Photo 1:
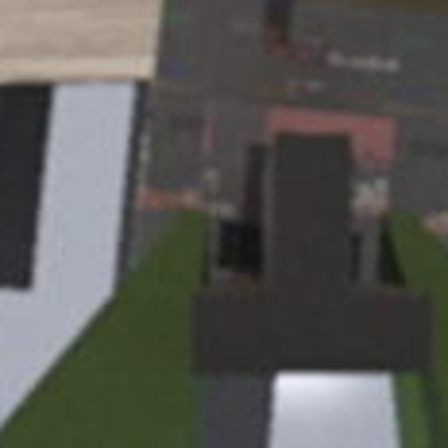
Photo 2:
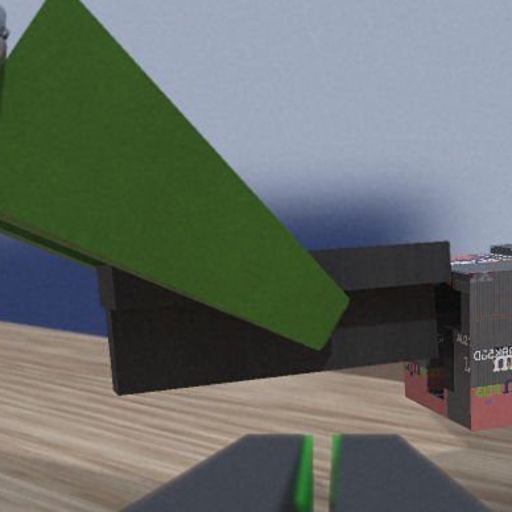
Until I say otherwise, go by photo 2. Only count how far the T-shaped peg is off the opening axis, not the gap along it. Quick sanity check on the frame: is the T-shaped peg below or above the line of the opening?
Above

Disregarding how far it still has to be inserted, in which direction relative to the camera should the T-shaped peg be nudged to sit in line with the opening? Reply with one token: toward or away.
away

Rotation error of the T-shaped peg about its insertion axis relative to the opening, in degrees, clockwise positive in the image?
-6

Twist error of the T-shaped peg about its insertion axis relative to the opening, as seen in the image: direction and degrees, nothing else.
counterclockwise 6°
